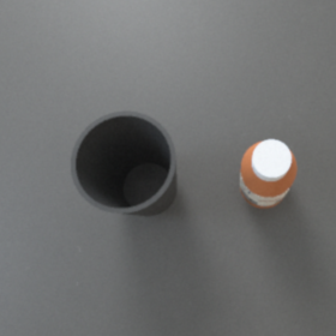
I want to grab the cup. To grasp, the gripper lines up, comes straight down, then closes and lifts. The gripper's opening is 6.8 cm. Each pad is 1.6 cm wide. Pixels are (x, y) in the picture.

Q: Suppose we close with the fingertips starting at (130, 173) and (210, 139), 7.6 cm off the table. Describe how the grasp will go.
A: It's held firmly, and lifts cleanly.
